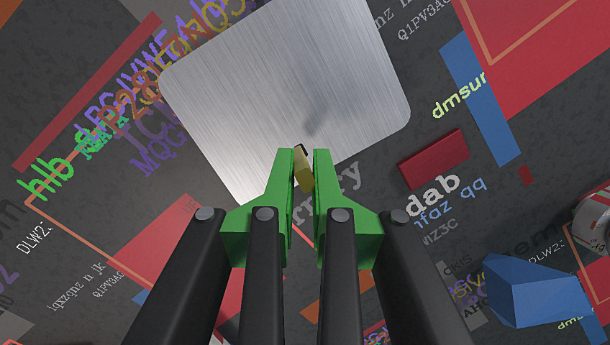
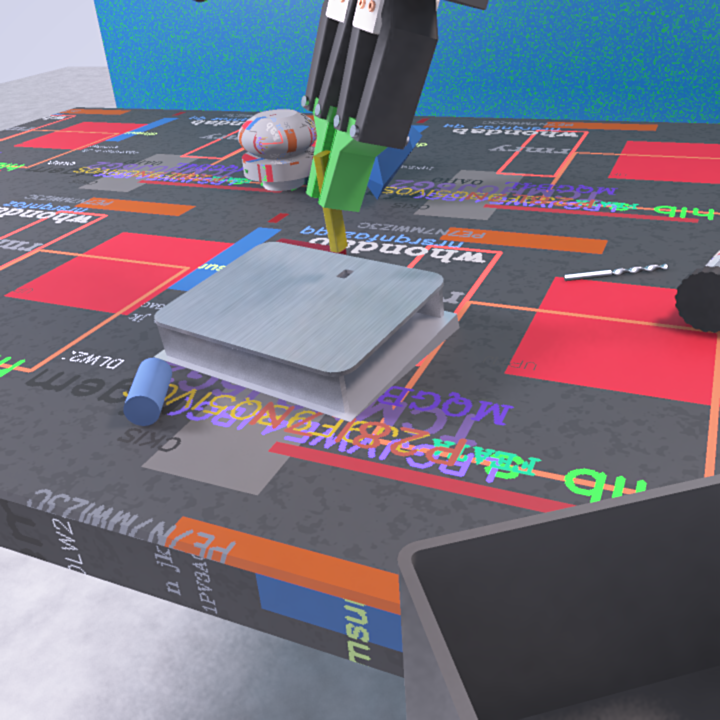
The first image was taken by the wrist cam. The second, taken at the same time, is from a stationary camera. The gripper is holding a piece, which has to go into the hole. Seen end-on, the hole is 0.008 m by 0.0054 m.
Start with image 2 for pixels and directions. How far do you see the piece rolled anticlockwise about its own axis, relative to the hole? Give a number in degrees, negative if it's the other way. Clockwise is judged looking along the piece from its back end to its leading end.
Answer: -3

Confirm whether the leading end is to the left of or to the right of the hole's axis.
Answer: Left

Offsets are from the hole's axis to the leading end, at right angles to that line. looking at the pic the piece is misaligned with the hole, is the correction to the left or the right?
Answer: to the right

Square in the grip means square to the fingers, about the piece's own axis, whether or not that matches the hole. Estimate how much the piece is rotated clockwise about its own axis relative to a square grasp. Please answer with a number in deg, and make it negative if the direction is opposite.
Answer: -27

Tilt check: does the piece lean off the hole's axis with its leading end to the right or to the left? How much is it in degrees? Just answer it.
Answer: Right, 1°

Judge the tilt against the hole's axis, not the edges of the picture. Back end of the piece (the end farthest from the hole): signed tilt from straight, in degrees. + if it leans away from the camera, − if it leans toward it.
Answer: 2°

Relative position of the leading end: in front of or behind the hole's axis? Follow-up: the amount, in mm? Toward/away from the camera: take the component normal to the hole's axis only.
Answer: In front, 1.7 mm

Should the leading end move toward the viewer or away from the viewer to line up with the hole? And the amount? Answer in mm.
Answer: Away, 1.7 mm
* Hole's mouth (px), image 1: (300,151)
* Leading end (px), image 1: (298,154)
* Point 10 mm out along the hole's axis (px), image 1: (301,155)
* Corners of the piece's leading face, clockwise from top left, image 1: (290,149), (300,144), (306,158), (297,163)
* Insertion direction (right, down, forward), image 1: [-0.03, -0.28, 0.96]
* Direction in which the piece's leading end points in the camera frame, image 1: [-0.07, -0.27, 0.96]
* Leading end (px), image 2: (339,248)
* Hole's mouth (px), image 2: (345,273)
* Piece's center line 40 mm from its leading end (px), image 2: (323,161)
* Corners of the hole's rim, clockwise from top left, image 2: (335,276), (345,268), (354,270), (344,278)
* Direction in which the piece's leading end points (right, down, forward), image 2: [0.15, 0.84, 0.53]
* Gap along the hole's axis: 13.7 mm
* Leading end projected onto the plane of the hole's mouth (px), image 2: (343,275)
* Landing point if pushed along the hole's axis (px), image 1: (298,148)

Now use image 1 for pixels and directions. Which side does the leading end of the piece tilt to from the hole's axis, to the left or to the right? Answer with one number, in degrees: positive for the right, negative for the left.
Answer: -2
